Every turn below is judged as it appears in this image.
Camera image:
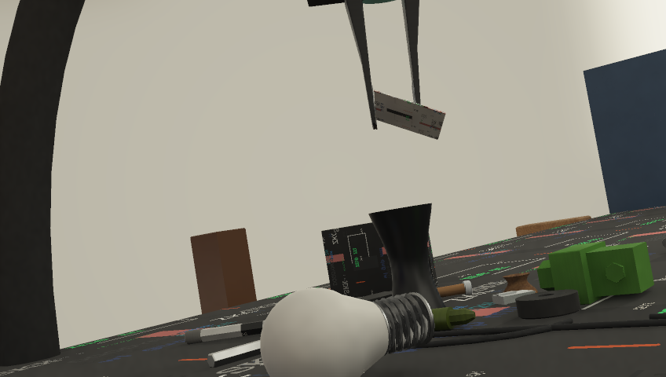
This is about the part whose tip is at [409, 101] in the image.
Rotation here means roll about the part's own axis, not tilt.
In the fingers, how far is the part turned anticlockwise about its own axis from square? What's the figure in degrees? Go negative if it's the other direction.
-25

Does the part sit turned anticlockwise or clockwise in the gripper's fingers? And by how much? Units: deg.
Clockwise, 25°
